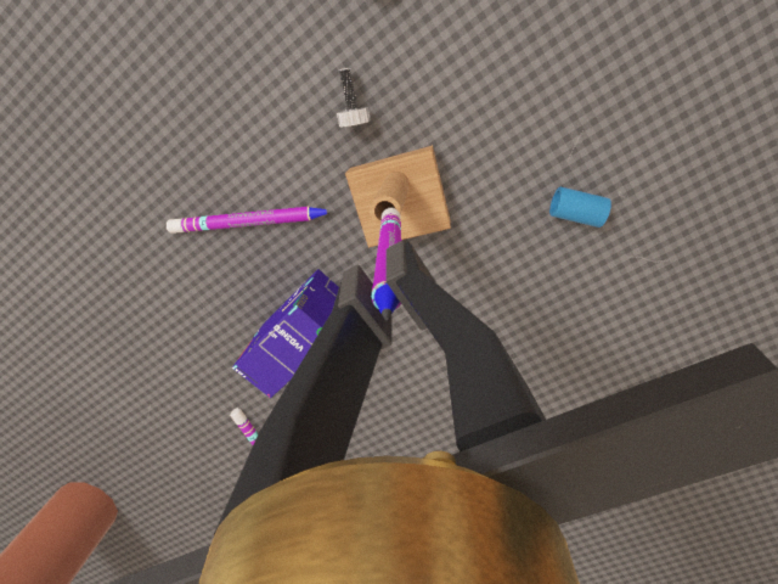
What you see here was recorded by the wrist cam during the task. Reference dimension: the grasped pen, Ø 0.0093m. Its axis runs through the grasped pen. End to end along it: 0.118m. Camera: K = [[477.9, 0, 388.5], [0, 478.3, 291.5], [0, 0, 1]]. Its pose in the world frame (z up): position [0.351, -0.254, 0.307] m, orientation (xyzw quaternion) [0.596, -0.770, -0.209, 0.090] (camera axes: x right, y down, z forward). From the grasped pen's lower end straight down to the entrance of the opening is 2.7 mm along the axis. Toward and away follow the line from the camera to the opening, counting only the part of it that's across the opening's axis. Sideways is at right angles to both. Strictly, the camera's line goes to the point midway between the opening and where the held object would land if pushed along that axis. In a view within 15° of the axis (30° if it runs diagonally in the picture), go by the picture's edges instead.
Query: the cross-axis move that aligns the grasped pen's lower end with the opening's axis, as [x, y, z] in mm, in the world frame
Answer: [2.8, 2.6, 0.0]
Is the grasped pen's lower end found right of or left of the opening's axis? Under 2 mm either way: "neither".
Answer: Right
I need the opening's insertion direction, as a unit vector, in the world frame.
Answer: [0.00, 0.00, -1.00]
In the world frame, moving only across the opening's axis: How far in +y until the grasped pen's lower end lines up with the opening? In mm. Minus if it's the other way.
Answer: 3
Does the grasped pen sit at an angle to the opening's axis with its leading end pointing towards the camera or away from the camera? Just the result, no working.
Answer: Away
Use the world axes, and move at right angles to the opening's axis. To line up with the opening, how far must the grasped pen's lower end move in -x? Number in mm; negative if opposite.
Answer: -3
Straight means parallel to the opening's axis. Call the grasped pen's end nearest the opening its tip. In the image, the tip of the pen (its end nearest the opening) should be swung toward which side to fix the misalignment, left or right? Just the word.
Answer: right
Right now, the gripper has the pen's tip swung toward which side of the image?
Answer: Left
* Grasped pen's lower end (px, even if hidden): x=391, y=217
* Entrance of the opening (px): x=385, y=211
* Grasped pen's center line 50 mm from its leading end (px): x=389, y=246
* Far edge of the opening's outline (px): x=381, y=221
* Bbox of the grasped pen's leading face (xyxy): [383, 209, 398, 224]
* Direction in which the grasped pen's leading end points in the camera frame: [0.02, -0.37, 0.93]
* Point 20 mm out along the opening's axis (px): x=380, y=223
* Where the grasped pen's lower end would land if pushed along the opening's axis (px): x=391, y=215
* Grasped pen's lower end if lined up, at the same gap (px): x=384, y=213
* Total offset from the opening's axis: 4 mm
